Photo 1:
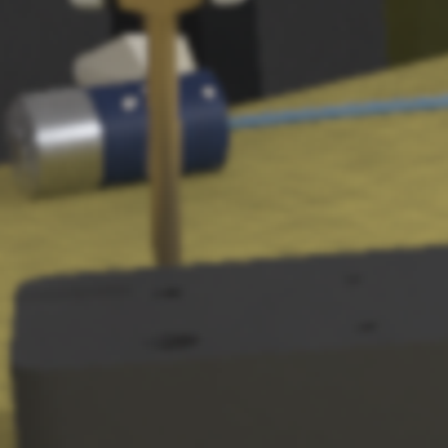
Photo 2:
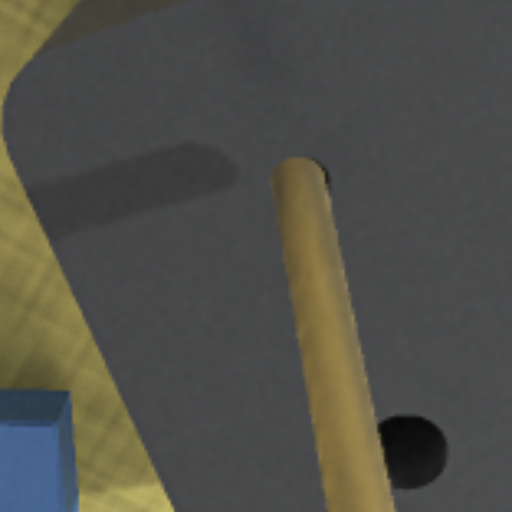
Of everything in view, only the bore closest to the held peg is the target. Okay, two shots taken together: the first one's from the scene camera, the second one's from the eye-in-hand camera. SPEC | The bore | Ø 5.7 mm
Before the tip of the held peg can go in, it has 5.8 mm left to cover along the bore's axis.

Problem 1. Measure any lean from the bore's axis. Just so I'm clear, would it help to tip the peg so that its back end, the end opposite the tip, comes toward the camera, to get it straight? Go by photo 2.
Yes
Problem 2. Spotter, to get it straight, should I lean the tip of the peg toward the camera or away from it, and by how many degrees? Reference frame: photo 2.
Away from the camera, 18°
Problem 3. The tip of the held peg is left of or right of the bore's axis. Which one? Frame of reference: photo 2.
left
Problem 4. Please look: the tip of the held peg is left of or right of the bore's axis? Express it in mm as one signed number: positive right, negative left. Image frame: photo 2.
-1
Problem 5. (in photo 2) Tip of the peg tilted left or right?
Left
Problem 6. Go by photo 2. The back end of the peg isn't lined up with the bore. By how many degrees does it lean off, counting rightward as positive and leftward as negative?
+12°
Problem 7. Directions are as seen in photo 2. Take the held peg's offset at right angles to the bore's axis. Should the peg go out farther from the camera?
Yes
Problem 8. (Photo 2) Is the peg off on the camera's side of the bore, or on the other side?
the camera's side
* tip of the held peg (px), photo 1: x=167, y=258
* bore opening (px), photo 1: x=166, y=293
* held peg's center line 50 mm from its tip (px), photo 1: x=160, y=23
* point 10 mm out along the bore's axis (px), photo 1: x=162, y=239
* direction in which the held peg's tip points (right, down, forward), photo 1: [0.05, 0.82, 0.57]
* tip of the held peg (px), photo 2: x=297, y=177
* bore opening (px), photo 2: x=303, y=183
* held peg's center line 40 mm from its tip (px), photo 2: x=352, y=463
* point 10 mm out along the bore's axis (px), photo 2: x=298, y=214
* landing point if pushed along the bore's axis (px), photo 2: x=300, y=161
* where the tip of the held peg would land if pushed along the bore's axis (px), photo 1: x=169, y=289
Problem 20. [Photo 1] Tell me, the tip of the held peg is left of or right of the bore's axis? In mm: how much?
right, 1 mm
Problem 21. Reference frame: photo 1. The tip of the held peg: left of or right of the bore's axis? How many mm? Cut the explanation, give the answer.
right, 1 mm
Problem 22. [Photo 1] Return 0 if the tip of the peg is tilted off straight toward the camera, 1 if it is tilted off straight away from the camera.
1
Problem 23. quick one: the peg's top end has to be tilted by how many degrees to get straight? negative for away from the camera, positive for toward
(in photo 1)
-21°
